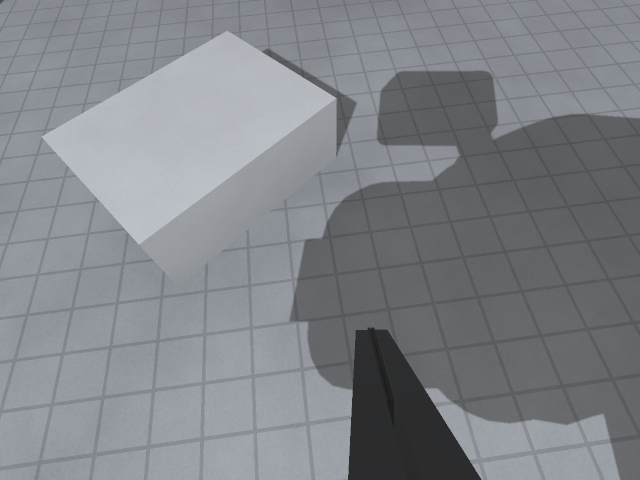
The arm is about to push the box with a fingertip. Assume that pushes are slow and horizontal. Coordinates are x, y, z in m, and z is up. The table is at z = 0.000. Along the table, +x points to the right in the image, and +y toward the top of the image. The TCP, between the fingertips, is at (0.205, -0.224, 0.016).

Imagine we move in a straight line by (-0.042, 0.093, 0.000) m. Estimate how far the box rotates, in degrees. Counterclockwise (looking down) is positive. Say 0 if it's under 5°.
33

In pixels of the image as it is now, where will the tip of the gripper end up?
(251, 122)

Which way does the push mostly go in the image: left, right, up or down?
up

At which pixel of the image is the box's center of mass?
(204, 148)

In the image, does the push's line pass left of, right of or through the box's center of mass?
Right of it
